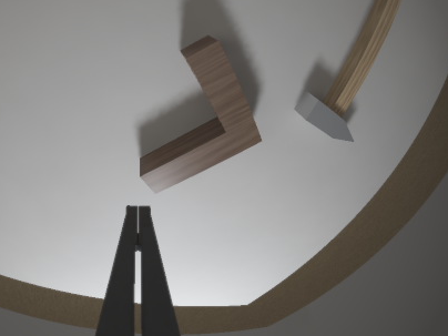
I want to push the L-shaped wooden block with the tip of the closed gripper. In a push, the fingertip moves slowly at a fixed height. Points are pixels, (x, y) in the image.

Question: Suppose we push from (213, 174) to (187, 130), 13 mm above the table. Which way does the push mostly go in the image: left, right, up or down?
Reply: up

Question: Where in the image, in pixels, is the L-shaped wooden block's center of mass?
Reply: (205, 126)

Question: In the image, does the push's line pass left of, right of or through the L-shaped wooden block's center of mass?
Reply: Left of it

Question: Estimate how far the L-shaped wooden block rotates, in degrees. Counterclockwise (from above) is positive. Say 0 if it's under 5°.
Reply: -25
